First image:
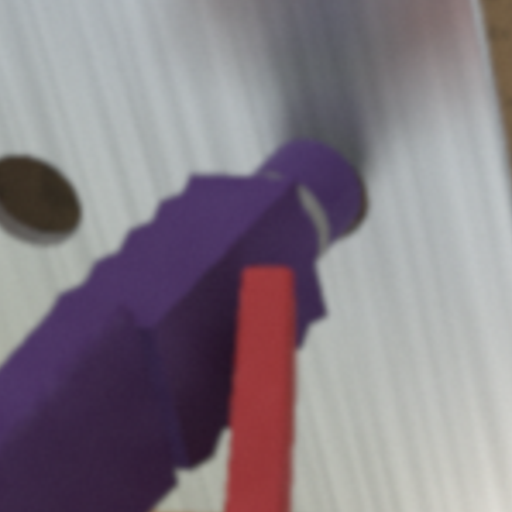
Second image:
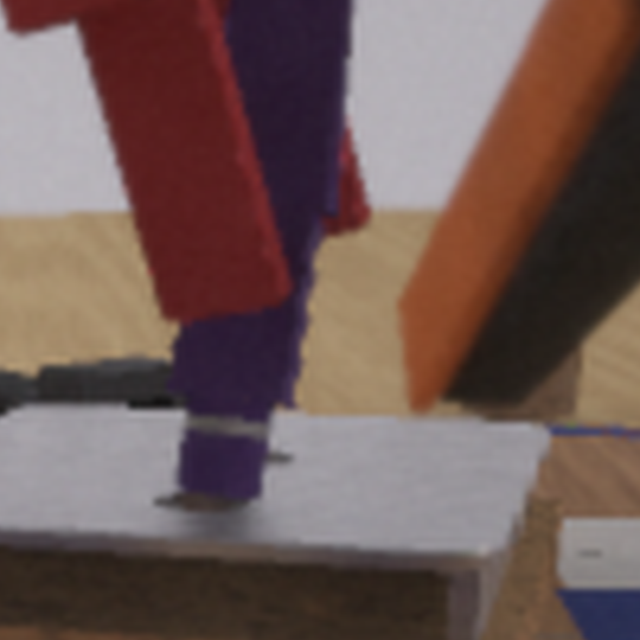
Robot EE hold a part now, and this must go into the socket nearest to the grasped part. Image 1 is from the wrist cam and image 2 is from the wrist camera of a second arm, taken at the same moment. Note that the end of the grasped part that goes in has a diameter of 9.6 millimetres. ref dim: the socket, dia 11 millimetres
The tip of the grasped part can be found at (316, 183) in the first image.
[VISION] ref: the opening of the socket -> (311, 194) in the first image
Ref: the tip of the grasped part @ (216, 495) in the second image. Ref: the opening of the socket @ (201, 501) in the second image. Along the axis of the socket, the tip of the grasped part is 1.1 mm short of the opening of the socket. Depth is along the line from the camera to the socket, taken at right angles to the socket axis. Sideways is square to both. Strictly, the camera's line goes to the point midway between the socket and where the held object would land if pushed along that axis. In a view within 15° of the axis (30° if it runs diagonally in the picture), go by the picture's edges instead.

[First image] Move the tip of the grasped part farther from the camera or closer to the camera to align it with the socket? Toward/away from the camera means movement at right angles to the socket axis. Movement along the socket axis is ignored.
farther
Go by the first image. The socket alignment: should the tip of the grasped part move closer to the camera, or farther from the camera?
farther
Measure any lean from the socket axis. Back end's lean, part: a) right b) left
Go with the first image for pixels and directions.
b
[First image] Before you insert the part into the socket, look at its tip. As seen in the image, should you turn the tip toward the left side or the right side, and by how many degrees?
The left side, 12 degrees
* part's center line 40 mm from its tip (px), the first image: (55, 460)
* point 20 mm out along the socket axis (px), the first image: (244, 335)
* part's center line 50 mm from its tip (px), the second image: (285, 43)
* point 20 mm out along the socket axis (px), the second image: (206, 324)
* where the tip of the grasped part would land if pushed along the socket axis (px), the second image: (216, 504)
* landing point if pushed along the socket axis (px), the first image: (319, 176)
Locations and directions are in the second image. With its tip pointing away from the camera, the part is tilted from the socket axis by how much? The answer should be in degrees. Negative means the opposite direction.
-9
